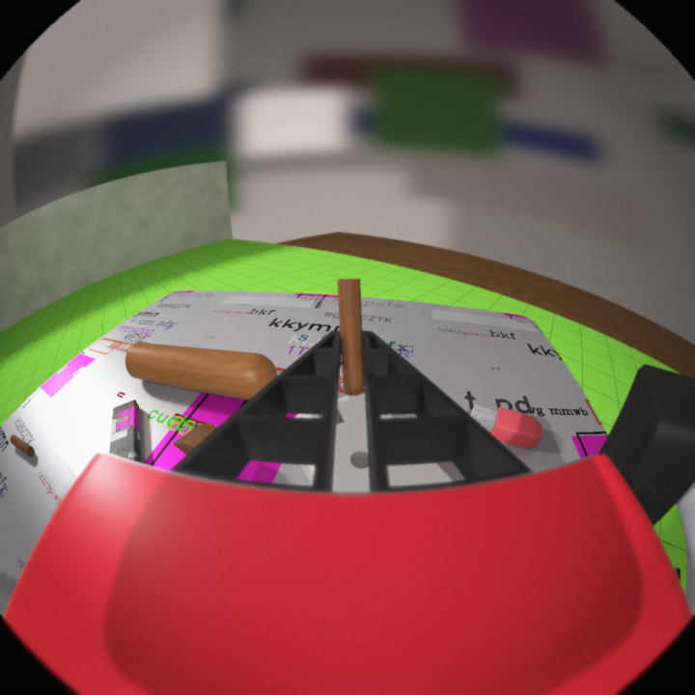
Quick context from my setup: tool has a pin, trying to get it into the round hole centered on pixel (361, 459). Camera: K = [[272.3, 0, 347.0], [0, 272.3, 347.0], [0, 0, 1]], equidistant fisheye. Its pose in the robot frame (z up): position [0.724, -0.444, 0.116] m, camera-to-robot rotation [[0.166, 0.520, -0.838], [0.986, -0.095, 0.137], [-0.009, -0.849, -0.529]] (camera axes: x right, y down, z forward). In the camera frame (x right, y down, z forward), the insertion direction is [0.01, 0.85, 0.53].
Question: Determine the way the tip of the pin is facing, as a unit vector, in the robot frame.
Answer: [0.25, 0.00, -0.97]

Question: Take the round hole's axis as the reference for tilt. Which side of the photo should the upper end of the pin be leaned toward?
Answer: The right.

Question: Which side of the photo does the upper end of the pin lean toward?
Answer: The left.

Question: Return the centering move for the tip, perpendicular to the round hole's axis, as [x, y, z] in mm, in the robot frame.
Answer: [20.6, -0.5, 0.0]

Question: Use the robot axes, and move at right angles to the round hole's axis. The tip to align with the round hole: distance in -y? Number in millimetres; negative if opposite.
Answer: 0.5

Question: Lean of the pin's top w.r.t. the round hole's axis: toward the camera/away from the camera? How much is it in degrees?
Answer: Away, 14.2°

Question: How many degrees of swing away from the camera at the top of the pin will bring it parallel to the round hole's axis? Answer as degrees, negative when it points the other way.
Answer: -14.2

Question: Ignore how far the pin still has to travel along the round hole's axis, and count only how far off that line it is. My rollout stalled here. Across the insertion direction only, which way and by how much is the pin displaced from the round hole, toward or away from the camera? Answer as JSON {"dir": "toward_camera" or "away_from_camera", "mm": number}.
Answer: {"dir": "away_from_camera", "mm": 20.2}

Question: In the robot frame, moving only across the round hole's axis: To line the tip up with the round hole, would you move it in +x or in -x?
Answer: +x
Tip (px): [353, 390]
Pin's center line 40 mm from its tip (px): [349, 292]
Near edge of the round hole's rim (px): [361, 468]
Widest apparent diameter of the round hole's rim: 22 px
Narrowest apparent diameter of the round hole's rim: 17 px
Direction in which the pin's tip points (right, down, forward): [0.05, 0.95, 0.30]
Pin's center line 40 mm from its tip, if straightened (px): [354, 299]
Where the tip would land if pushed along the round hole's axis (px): [353, 423]
